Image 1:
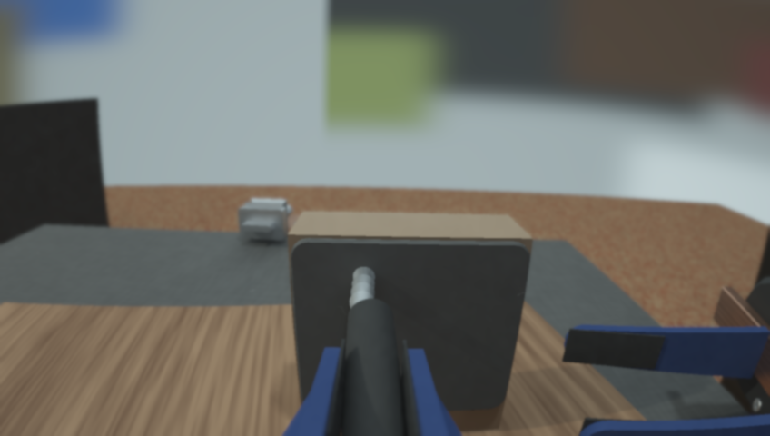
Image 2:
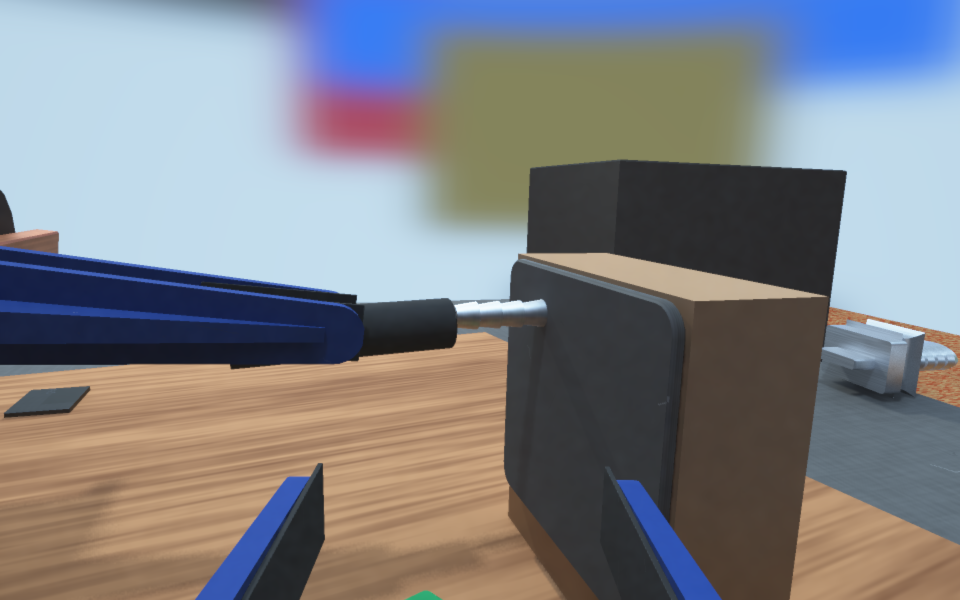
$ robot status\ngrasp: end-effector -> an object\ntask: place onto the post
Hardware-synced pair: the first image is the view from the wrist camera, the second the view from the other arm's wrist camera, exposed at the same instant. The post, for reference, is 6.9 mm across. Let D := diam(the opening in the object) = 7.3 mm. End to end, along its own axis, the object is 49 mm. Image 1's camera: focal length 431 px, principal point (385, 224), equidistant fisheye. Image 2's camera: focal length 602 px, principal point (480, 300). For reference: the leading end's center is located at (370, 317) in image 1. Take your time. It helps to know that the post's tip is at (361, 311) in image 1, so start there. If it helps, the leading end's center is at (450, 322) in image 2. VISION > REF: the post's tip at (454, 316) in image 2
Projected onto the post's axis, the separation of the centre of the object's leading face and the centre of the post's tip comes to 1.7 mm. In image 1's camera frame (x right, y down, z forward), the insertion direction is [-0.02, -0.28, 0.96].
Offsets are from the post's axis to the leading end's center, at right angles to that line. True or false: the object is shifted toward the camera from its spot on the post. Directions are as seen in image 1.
False
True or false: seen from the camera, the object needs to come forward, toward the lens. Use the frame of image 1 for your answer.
True
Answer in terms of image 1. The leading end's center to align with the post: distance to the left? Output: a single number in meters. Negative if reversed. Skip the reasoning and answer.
0.0025
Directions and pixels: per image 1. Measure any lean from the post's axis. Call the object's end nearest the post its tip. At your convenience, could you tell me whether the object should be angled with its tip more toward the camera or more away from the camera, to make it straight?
Away
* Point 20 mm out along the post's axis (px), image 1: (358, 352)
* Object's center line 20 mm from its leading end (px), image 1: (371, 363)
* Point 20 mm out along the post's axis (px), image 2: (371, 319)
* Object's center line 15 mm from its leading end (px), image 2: (387, 328)
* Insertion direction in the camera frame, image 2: [0.95, -0.03, 0.31]
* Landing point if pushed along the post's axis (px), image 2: (457, 322)
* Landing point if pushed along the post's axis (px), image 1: (370, 314)
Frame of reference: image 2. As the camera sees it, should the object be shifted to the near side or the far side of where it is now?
the far side
